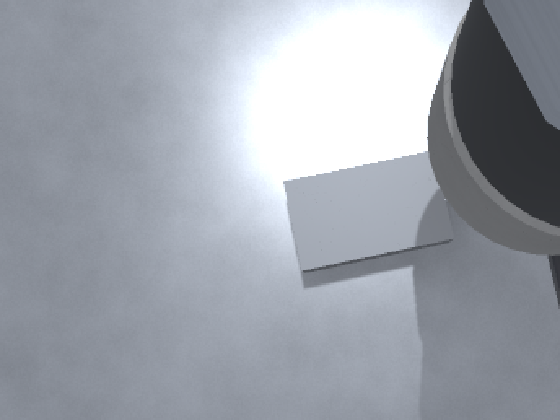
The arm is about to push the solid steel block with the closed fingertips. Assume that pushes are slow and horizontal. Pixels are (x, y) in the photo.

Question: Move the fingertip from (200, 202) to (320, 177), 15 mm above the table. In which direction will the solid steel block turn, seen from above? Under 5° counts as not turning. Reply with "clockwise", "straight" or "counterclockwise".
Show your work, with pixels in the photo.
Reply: In the photo, it goes mostly right.
The center of mass is at (368, 213).
The push's line passes above the center of mass.
Pushing right, above the center of mass, turns it clockwise.
Answer: clockwise
